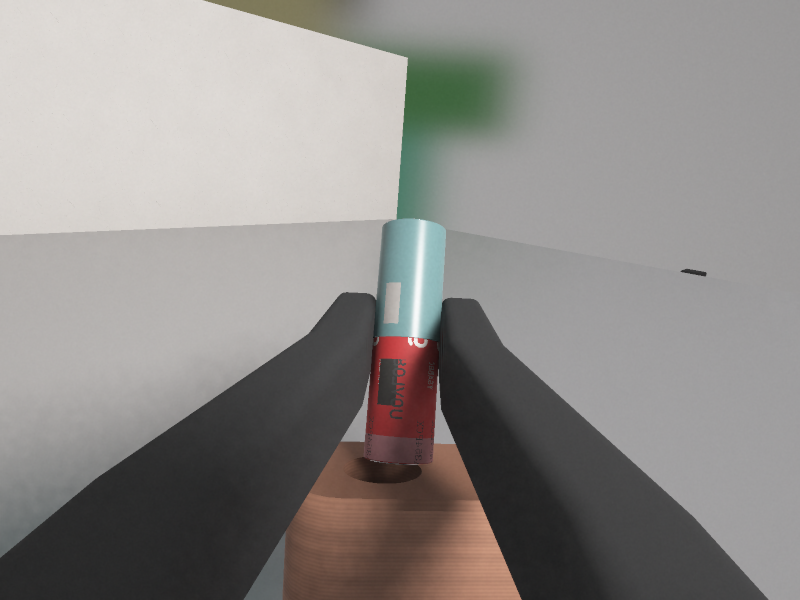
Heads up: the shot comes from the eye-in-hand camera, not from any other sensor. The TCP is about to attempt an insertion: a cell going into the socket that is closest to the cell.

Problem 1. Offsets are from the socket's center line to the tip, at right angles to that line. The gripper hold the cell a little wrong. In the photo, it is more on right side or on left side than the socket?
Right side

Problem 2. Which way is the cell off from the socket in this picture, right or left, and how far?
Right, 3 mm

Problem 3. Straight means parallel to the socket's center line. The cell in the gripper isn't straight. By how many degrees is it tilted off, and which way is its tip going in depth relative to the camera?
12°, tip toward the camera

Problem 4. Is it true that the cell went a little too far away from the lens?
Yes
